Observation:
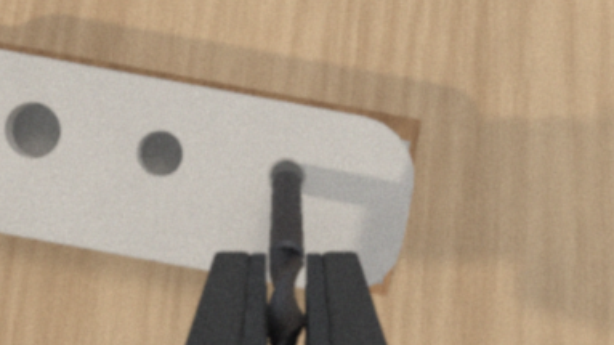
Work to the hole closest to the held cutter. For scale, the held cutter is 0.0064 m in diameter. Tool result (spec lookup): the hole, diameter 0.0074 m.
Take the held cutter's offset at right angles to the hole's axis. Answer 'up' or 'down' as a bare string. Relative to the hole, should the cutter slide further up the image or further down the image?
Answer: up

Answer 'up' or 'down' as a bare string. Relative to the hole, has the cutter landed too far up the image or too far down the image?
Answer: down

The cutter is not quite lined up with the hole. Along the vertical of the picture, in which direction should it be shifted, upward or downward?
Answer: Upward

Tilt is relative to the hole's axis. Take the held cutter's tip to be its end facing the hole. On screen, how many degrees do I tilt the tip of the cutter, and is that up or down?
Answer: 21°, down

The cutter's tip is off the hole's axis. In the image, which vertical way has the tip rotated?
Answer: Up
